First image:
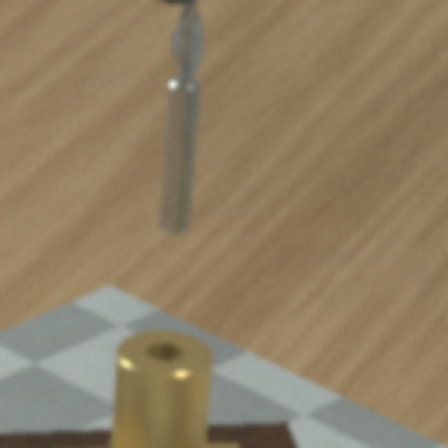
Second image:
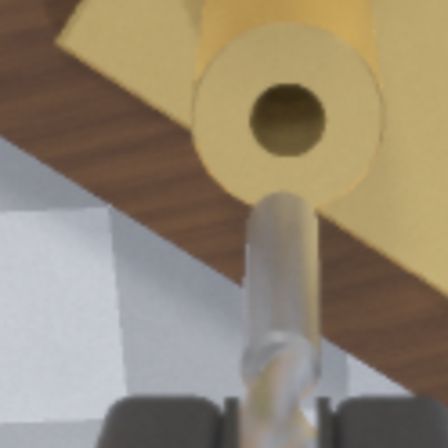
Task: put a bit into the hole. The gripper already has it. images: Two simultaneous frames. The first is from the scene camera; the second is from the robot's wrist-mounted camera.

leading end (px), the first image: (173,228)
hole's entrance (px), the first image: (164,351)
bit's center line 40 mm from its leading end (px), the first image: (187,44)
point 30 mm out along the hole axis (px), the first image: (173,222)
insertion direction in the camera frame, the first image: [-0.02, 0.83, 0.56]
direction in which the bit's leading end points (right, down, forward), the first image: [-0.03, 0.83, 0.55]
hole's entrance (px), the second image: (287,120)
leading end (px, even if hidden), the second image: (282,222)
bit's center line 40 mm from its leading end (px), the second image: (280,413)
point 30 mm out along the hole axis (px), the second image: (288,226)
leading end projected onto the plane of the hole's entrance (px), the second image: (283,122)
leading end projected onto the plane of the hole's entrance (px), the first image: (165,350)
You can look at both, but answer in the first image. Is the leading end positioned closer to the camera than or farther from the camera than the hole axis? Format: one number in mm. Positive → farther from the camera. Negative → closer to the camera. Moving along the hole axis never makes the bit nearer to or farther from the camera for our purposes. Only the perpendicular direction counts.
0.5
